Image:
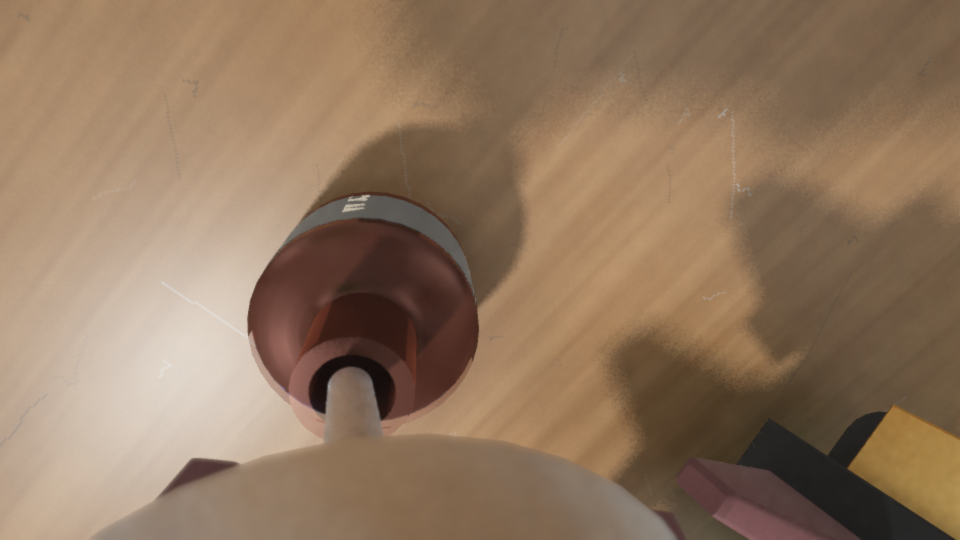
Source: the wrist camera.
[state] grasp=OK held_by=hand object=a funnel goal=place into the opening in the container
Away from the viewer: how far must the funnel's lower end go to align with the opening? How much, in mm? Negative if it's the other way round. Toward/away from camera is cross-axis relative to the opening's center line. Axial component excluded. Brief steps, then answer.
Leading end at (350, 386), opening at (352, 393)
Gap along the axis ≈ 3.2 mm
Pushed straight in, it lands at (352, 376)
Its miss has a component of 16.6 px toward the viewer
Scale that way ≈ 5.47 px/mm
Offset = 16.6 / 5.47 = 3.0 mm
Answer: 3.0

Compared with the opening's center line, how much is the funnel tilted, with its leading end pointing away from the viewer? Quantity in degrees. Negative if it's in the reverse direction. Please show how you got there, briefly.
If it were straight, the funnel would be seen about 31° from end-on
It's seen about 27° from end-on
Its back end leans 31 - 27 = 4° toward the viewer, so its leading end points away from the viewer
Answer: 4

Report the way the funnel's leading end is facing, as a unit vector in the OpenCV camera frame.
[-0.23, -0.28, 0.93]

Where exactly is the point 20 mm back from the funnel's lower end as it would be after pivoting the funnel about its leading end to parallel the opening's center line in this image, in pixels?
(331, 471)
